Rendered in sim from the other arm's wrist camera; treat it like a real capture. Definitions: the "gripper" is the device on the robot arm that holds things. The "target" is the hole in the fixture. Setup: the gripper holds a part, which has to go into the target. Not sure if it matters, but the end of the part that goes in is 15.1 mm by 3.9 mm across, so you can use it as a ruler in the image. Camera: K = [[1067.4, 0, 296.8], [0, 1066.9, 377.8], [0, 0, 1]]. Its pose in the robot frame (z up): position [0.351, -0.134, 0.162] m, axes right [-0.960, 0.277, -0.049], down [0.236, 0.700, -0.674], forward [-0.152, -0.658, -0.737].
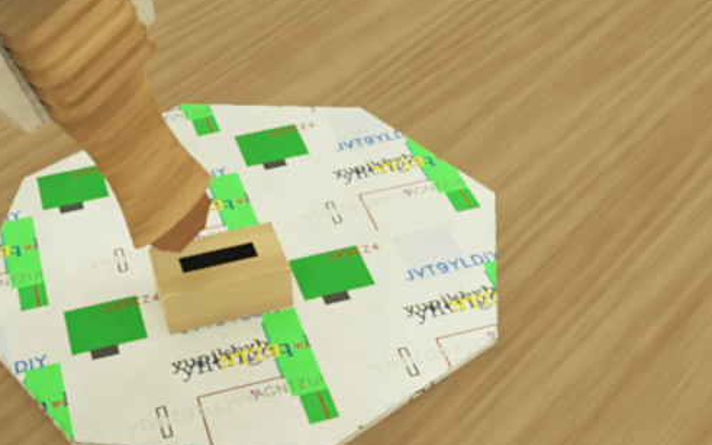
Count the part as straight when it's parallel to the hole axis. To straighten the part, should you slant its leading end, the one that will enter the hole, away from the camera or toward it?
toward
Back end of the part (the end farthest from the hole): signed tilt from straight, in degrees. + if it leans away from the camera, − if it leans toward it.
-2°
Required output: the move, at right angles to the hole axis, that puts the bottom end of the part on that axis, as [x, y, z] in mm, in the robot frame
[-5.0, 2.1, 0.0]
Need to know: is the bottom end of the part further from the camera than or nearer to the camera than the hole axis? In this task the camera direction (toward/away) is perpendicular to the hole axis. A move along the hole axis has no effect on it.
further
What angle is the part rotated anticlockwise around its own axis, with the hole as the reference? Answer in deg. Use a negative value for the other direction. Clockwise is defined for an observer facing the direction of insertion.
28
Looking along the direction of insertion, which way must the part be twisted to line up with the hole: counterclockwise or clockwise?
clockwise
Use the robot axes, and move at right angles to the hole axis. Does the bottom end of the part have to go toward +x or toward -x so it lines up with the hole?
-x
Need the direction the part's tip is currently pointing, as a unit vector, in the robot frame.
[-0.30, 0.00, -0.95]
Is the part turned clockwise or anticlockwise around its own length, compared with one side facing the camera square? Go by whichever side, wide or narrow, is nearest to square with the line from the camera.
anticlockwise
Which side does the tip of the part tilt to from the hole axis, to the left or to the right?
right
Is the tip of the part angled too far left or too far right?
Too far right
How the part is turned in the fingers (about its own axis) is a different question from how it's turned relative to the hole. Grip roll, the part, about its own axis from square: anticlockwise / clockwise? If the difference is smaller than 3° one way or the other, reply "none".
none
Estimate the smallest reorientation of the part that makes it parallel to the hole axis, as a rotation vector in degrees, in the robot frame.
[0, -17, 0]
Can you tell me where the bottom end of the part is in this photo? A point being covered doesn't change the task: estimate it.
[190, 238]
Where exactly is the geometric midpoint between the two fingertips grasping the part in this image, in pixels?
[80, 71]
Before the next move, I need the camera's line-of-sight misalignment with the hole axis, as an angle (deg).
49°
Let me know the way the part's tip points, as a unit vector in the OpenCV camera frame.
[0.33, 0.57, 0.75]
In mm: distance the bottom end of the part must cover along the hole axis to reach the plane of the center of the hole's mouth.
5 mm
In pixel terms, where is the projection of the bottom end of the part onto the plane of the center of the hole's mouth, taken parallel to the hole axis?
[193, 256]
